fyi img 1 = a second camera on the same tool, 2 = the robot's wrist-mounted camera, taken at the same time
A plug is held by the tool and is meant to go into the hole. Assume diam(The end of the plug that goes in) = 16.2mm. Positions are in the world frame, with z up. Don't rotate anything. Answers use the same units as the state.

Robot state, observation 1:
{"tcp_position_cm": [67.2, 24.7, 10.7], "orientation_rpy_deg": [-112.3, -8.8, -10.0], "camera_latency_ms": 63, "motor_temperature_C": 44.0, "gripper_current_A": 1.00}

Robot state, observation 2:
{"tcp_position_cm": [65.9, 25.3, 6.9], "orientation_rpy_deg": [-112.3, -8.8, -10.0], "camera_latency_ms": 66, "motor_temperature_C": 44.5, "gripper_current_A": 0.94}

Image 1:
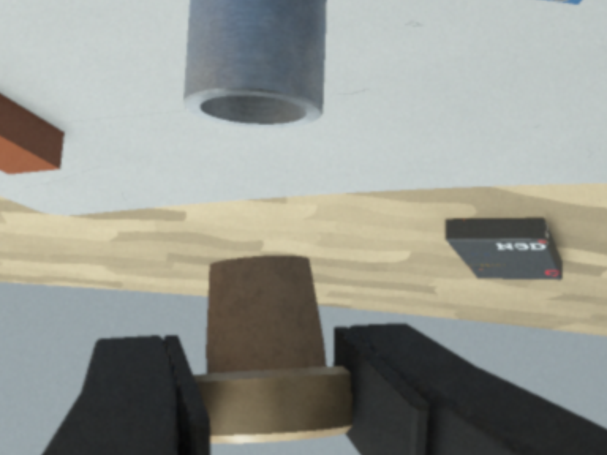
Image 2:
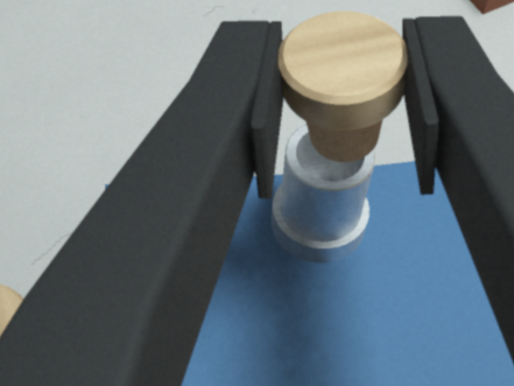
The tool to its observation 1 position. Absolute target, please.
[67.2, 24.7, 10.7]
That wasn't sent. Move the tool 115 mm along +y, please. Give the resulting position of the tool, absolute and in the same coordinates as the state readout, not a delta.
[65.9, 36.8, 6.9]
